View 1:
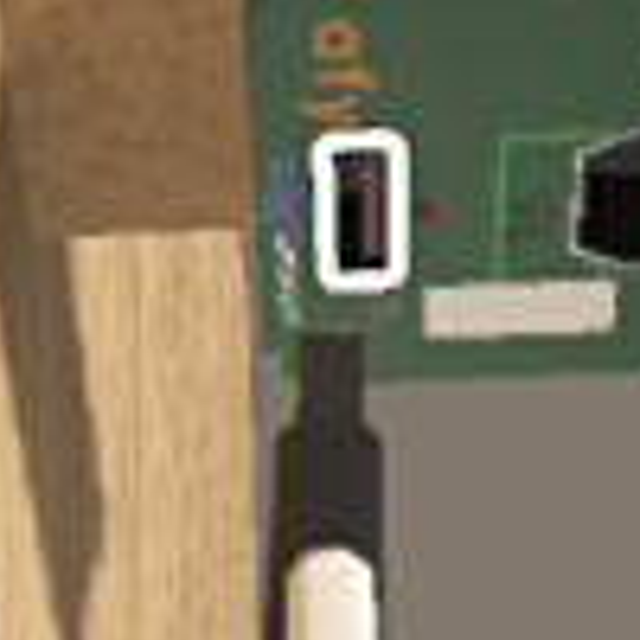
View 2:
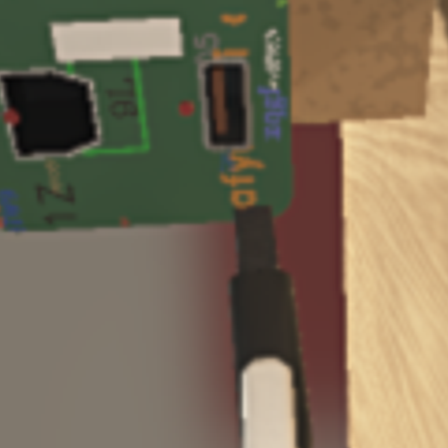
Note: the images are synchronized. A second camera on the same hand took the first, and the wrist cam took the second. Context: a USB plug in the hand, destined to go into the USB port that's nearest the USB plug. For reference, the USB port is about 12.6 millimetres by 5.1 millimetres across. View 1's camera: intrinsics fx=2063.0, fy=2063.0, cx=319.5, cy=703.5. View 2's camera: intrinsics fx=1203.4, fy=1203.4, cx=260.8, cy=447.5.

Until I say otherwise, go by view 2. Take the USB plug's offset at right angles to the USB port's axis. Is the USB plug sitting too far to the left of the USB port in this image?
No
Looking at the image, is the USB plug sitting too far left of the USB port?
No
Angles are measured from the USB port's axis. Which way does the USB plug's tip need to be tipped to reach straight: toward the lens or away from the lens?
Away from the lens, by 3°.
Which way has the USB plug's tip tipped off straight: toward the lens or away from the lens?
Toward the lens, by 3°.
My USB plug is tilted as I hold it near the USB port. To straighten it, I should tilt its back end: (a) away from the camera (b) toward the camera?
b
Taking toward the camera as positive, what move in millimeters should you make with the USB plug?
1.9 mm
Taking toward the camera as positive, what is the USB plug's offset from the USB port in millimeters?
-1.9 mm
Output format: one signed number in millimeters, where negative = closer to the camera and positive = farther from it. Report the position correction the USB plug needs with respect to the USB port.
-1.9
